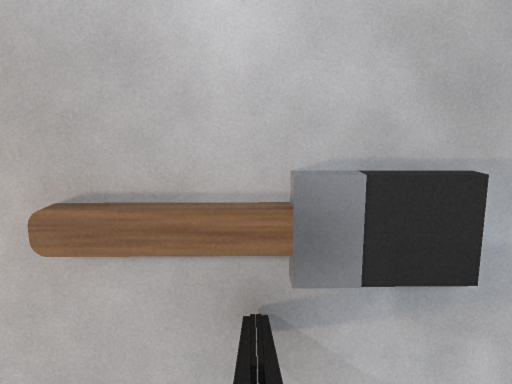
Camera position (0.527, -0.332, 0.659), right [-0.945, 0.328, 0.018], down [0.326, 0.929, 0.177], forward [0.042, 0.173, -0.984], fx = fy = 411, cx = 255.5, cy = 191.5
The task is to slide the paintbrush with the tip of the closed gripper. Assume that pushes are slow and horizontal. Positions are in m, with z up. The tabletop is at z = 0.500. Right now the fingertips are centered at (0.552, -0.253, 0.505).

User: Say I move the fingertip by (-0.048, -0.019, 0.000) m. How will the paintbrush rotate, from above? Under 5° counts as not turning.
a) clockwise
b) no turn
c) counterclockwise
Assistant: c

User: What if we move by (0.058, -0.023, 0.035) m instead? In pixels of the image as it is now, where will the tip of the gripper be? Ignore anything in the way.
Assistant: (60, 373)
